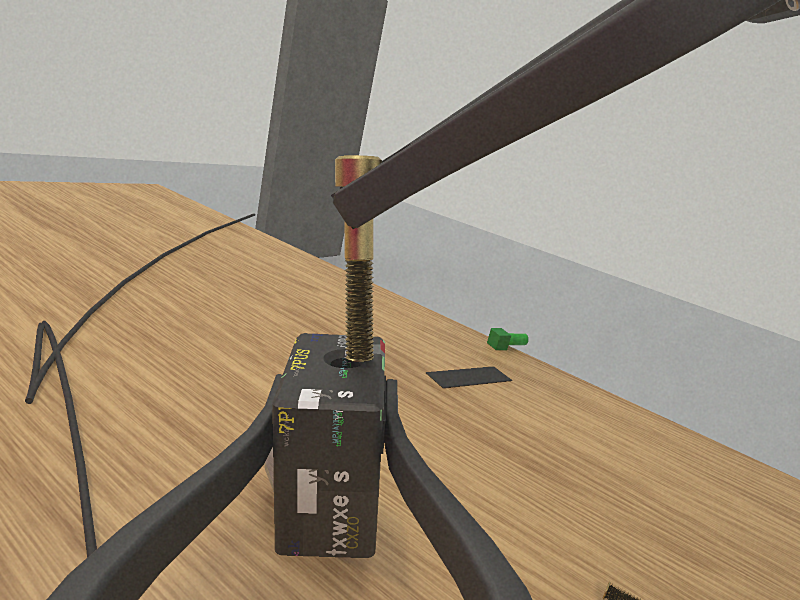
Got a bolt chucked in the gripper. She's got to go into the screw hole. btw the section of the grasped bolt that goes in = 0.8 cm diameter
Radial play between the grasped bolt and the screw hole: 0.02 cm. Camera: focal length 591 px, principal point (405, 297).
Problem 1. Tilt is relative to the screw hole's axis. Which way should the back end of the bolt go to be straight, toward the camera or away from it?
Toward the camera, by 10.8°.

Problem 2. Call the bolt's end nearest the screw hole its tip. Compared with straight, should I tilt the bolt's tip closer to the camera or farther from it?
Farther from the camera.

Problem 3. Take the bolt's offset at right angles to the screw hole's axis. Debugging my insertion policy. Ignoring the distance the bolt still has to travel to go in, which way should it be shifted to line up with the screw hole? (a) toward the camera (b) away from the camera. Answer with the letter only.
b

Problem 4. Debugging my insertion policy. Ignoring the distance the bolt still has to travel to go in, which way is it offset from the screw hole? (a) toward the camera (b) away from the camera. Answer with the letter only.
a

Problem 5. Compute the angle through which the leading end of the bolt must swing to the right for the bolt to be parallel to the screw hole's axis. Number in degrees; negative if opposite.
-2.4
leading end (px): (359, 358)
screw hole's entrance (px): (345, 358)
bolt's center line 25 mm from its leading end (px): (359, 269)
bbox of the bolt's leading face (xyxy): [345, 355, 373, 362]
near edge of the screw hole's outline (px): (344, 365)
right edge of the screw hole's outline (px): (360, 358)
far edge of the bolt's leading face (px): (359, 355)
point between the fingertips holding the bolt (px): (346, 207)

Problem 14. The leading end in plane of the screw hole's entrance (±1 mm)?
yes
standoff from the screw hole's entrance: 0.0008 m
